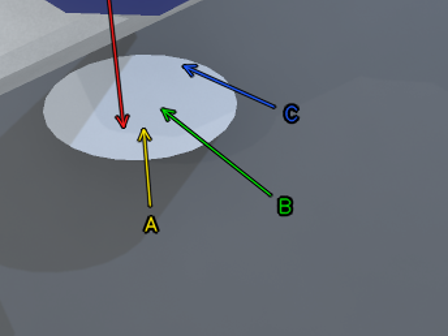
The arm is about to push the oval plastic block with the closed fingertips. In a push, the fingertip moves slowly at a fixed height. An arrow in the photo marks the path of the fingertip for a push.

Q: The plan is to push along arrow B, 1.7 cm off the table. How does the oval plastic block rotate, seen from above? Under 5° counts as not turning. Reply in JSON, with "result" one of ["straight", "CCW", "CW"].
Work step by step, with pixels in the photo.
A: The push goes from (270, 195) to (162, 109).
In the photo, it goes mostly left.
The center of mass is at (141, 108).
The push's line passes above the center of mass.
Pushing left, above the center of mass, turns it counterclockwise.
Answer: {"result": "CCW"}
